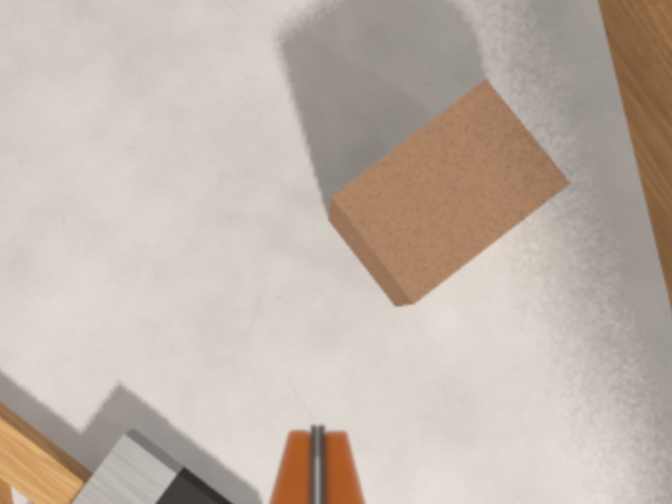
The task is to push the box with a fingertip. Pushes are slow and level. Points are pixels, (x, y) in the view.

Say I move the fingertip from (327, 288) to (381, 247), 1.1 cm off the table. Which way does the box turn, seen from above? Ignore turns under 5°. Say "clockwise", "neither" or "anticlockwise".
neither
